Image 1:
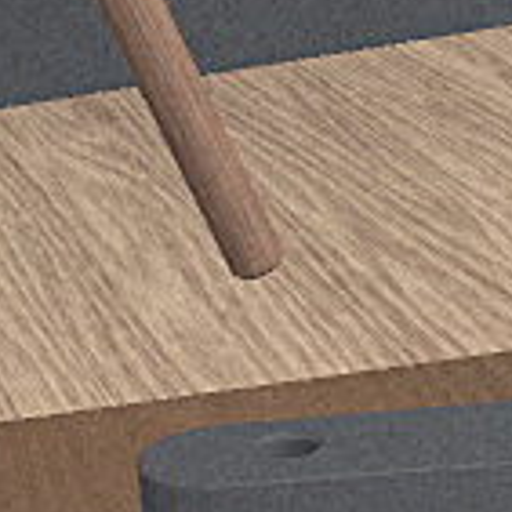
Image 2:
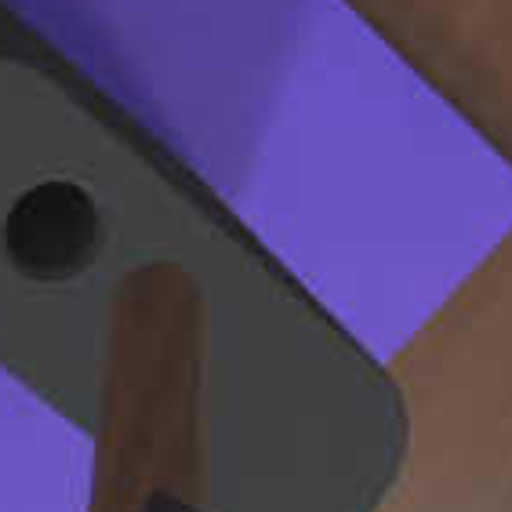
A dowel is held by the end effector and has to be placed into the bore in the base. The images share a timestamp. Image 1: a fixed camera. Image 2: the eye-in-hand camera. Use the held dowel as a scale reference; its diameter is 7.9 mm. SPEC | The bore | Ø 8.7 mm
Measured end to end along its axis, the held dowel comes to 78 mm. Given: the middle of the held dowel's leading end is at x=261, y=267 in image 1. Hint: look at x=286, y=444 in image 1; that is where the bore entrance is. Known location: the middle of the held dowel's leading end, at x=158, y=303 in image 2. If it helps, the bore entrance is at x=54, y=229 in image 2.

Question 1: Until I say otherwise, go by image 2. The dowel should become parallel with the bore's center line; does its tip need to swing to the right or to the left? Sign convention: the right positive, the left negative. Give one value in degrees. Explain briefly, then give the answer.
Tip at x=158, y=303
30 mm back along its center line: x=152, y=426
If it were straight, that would be at x=295, y=467
The difference has a component of 134.7 px to the left
At about 13.11 px/mm, that's 134.7 / 13.11 = 10.3 mm
Its tail end leans asin(10.3 / 30) = 20° that way, so its tip points to the right
=> -20
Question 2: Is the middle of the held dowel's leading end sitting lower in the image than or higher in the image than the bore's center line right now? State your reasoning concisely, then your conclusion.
Tip at x=158, y=303, bore at x=54, y=229
Gap along the axis ≈ 25.0 mm
Pushed straight in, it lands at x=65, y=193
Its miss has a component of 34.2 px toward the top of the picture
Scale that way ≈ 10.22 px/mm
Offset = 34.2 / 10.22 = 3.3 mm
=> higher
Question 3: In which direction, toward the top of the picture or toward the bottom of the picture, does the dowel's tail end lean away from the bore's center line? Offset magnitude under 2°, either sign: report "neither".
up
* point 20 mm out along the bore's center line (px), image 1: x=276, y=308
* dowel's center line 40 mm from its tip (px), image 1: x=136, y=15
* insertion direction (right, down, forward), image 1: [0.12, 0.90, 0.42]
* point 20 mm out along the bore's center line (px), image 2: x=126, y=318
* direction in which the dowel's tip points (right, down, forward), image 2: [-0.01, -0.26, 0.96]
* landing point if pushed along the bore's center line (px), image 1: x=274, y=437
